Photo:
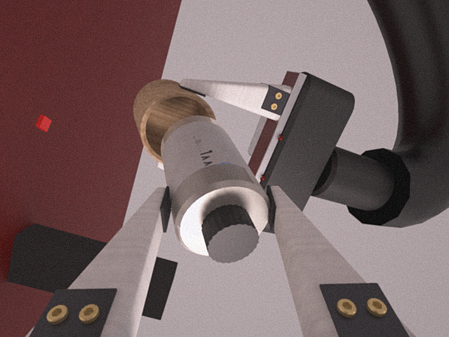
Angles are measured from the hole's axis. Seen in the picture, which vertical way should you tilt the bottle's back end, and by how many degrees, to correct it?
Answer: Up, 7°

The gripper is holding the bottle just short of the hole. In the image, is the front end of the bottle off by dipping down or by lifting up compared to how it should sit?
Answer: up

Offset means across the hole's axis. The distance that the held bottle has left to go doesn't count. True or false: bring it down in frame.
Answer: False

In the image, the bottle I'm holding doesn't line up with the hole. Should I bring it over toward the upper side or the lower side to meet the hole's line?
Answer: upper

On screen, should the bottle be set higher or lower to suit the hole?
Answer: higher

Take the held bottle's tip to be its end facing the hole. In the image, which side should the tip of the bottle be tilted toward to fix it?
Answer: Left

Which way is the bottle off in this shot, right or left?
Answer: It's off to the right.

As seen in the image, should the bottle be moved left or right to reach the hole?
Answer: Left
